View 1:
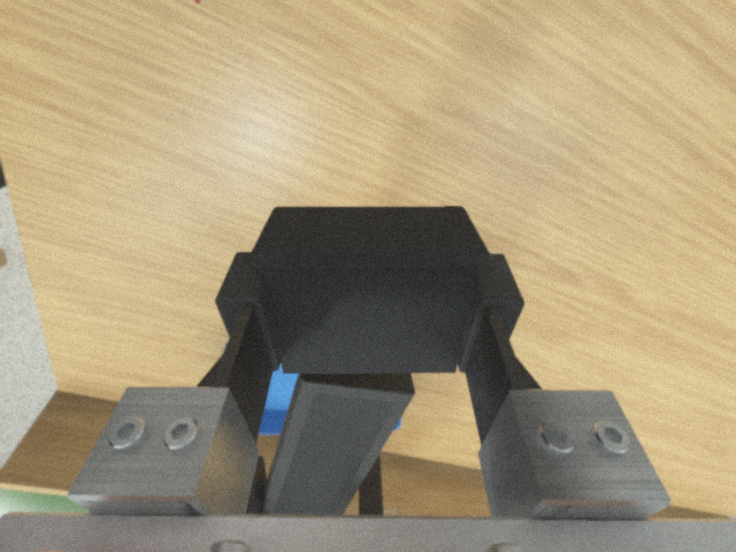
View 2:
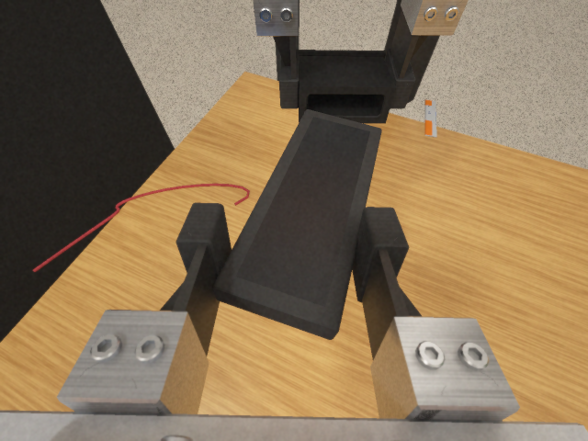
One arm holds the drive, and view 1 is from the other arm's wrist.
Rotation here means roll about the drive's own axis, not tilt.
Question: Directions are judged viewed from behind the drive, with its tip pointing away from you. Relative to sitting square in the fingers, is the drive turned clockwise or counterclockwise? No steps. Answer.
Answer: Clockwise
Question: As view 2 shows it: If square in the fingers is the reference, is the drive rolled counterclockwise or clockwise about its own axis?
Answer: Clockwise
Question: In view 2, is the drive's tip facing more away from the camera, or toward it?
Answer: Away
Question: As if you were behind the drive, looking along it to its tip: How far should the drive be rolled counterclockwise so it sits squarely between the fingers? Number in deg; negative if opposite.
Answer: 4
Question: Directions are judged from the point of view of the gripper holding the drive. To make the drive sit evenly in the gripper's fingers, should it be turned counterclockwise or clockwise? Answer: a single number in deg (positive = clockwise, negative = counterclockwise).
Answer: -4
